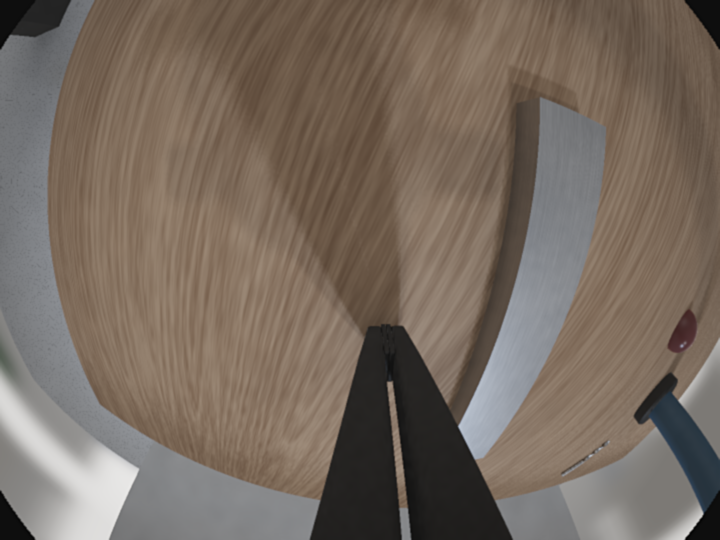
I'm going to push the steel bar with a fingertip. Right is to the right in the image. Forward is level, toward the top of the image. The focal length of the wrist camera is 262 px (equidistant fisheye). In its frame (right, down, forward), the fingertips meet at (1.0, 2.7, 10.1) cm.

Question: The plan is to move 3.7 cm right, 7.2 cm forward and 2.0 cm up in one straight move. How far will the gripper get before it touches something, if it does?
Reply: All the way

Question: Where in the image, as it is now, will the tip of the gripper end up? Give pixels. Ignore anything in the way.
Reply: (536, 154)

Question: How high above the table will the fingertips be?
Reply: 2.4 cm

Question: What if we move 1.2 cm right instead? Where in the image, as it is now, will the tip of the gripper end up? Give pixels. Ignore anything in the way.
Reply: (413, 338)

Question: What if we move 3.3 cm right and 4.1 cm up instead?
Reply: (500, 414)
